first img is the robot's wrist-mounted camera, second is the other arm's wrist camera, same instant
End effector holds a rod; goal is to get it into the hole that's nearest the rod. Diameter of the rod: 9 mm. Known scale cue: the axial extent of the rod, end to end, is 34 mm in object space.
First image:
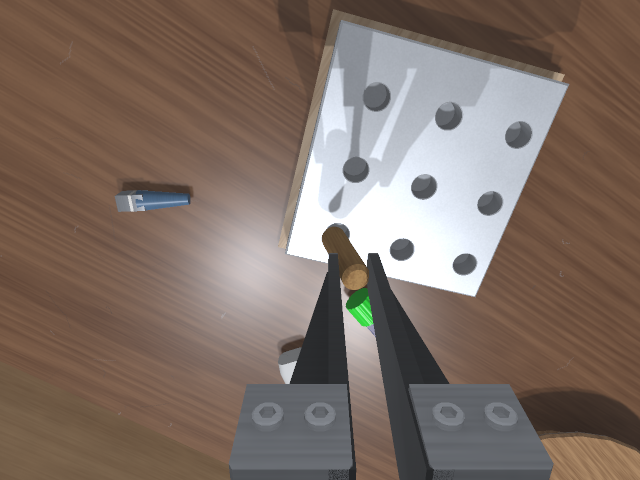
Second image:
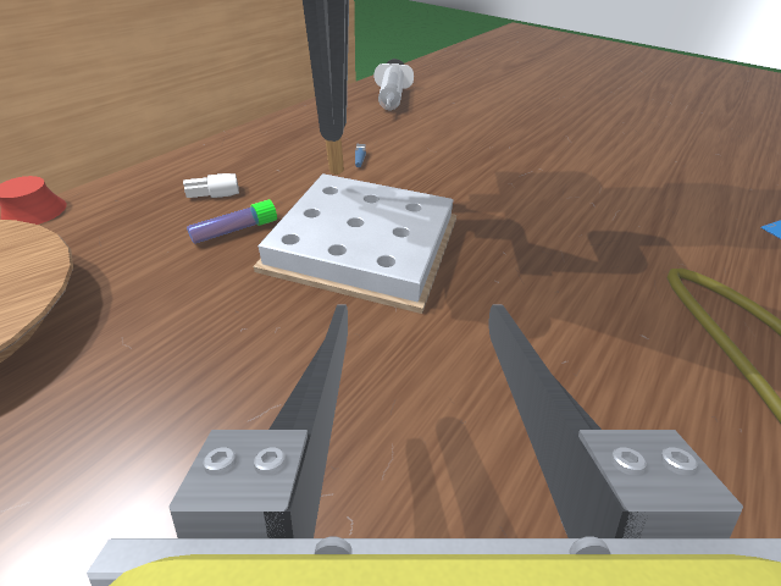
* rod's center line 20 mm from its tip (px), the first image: (346, 259)
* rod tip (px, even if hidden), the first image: (332, 236)
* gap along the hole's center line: 0.0123 m
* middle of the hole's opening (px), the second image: (330, 190)
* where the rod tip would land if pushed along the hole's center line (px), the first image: (331, 224)
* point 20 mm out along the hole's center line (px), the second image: (328, 160)
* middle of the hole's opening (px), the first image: (337, 234)
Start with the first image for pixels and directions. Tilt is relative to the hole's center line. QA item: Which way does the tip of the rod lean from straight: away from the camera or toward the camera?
The tip leans 2° toward the camera.
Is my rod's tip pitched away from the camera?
No.
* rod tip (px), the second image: (336, 171)
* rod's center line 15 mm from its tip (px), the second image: (334, 150)
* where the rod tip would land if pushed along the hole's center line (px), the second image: (337, 188)
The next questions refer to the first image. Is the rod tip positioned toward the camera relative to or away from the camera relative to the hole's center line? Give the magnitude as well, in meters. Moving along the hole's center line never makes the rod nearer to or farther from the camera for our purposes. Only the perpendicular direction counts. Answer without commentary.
toward, 0.0044 m
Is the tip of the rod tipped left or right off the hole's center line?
left
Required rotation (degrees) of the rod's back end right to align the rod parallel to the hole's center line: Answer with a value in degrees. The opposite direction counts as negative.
-12
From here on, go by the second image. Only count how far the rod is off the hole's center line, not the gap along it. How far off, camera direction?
1.5 mm too far from the camera.
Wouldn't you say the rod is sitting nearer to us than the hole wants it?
No
